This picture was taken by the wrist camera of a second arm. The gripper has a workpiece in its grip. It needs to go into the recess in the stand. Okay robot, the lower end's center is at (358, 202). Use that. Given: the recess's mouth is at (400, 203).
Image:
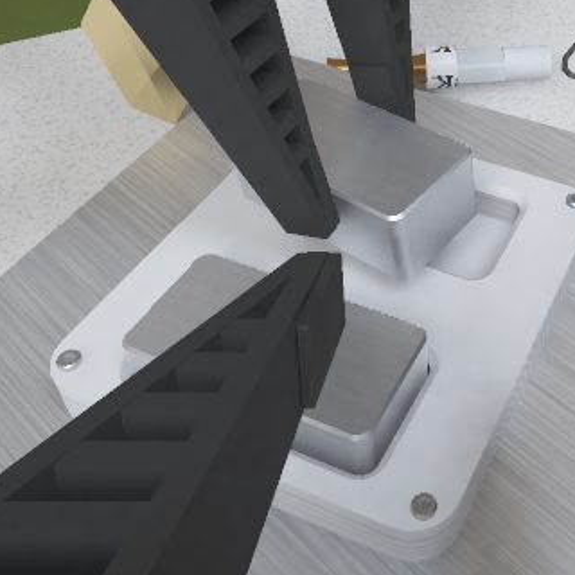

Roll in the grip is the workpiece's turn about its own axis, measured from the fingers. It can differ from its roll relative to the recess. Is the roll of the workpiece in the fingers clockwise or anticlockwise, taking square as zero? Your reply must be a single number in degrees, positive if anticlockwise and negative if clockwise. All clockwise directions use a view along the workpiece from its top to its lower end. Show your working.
Across its lower end, its midline runs from (319, 236) to (394, 171)
Square in the fingers, that would run from (330, 240) to (383, 168)
So it's rolled about 14° clockwise
So: -14
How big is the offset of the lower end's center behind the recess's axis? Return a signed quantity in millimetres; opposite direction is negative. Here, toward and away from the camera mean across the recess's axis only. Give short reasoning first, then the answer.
Lower end at (358, 202), recess at (400, 203)
Gap along the axis ≈ 3.7 mm
Pushed straight in, it lands at (359, 213)
Its miss has a component of 7.0 px toward the viewer
Scale that way ≈ 2.7 px/mm
Offset = 7.0 / 2.7 = 2.6 mm
So: -2.6
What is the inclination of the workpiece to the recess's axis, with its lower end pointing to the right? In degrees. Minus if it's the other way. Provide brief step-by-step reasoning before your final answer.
Lower end at (358, 202)
20 mm back along its center line: (344, 140)
If it were straight, that would be at (352, 140)
The difference has a component of 8.5 px to the left
At about 4.34 px/mm, that's 8.5 / 4.34 = 2.0 mm
Its top leans asin(2.0 / 20) = 6° that way, so its lower end points to the right
So: +6
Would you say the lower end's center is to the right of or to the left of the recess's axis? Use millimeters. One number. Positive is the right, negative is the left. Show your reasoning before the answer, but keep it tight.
Lower end at (358, 202), recess at (400, 203)
Gap along the axis ≈ 3.7 mm
Pushed straight in, it lands at (359, 213)
Its miss has a component of 41.4 px to the left
Scale that way ≈ 3.99 px/mm
Offset = 41.4 / 3.99 = 10.4 mm
So: -10.4
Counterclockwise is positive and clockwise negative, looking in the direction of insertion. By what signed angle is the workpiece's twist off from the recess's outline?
-14°
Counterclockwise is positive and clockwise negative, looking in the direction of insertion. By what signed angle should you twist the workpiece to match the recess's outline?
+14°
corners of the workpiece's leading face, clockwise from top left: (242, 194), (318, 136), (479, 211), (406, 283)
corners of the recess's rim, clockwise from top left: (331, 141), (525, 198), (480, 277), (271, 208)
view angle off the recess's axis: 47°
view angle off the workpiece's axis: 48°
